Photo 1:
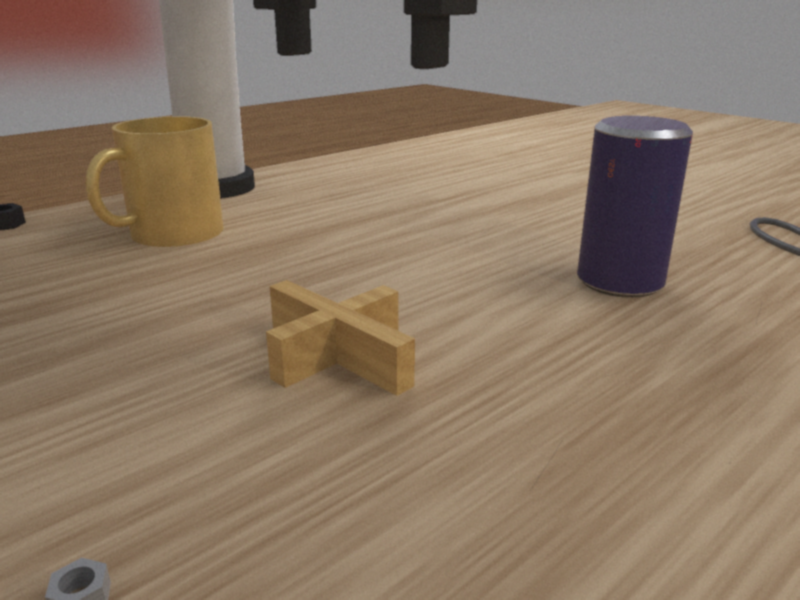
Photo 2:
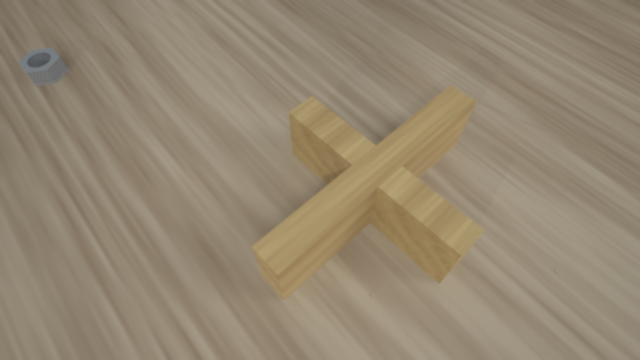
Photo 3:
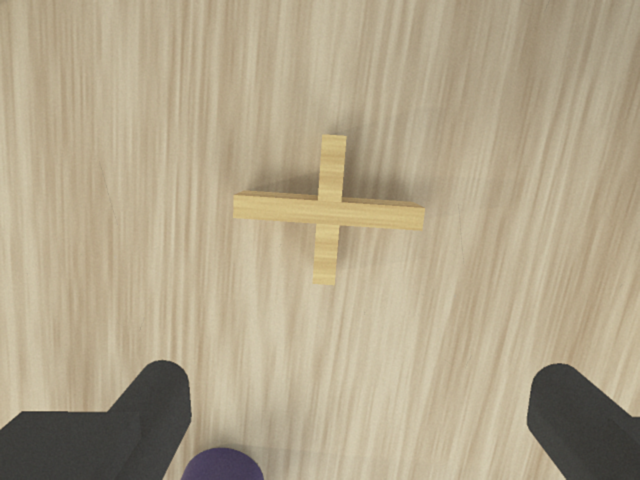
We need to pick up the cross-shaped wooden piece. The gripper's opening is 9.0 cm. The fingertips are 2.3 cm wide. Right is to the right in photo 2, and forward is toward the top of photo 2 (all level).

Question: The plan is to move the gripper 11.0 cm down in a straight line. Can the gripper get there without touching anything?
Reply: Yes.
